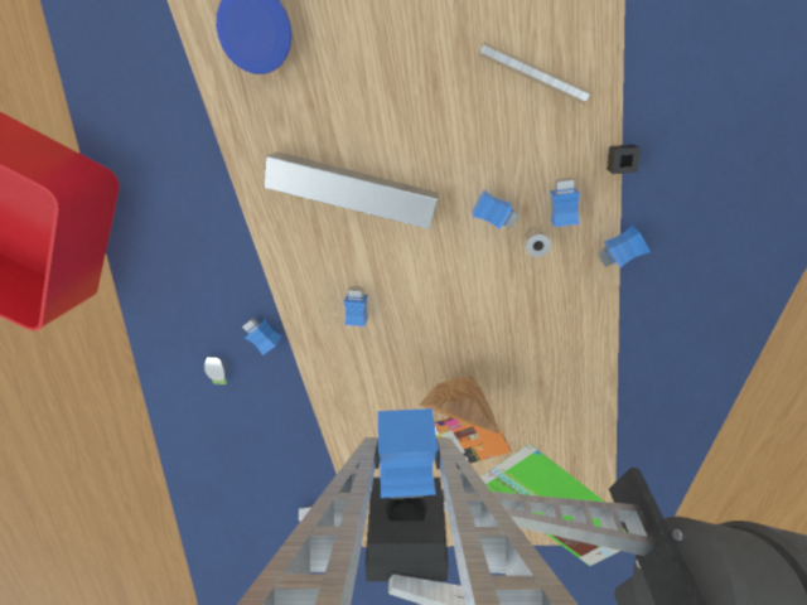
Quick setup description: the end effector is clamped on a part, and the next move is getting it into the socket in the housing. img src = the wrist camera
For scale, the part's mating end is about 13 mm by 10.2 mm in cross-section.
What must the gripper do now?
Turn the part 4 deg clockwise, as seen from its rear end. Then slide it straight in.
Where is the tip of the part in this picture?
(406, 488)
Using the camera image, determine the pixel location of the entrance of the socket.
(406, 508)
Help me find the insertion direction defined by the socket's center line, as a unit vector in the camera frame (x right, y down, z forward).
[0.01, 0.82, 0.57]
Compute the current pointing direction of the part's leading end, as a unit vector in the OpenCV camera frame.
[0.01, 0.82, 0.57]
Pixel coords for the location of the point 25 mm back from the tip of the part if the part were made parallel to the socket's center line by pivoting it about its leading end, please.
(406, 440)
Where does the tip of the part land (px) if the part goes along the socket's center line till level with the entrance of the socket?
(406, 507)
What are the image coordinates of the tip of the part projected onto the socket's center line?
(406, 489)
